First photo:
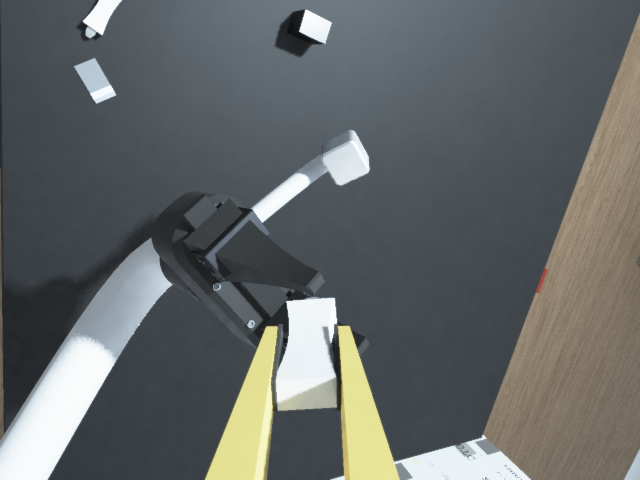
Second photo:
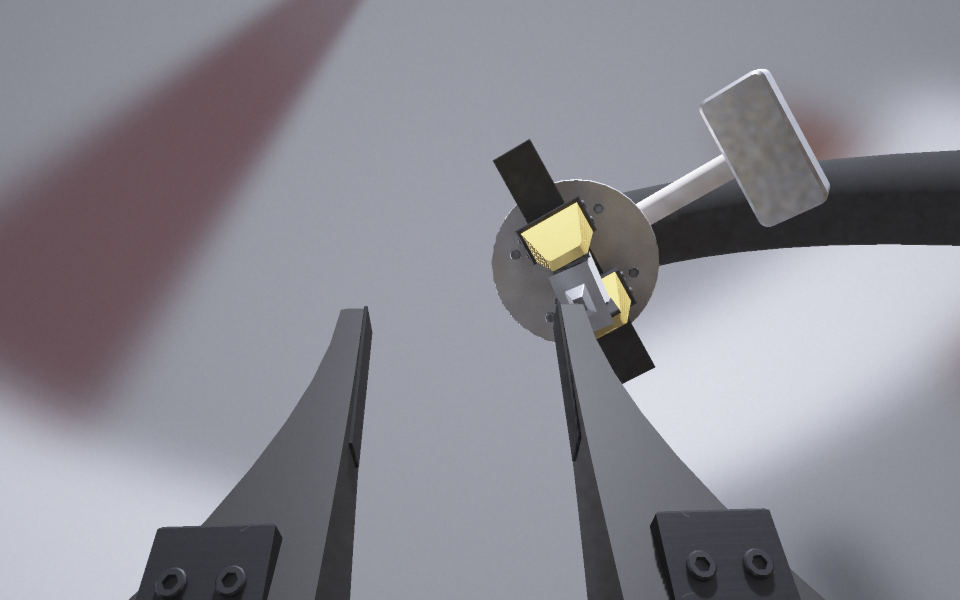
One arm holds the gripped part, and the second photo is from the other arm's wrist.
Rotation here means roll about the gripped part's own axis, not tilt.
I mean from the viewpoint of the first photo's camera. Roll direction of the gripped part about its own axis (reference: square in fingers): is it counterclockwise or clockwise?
counterclockwise
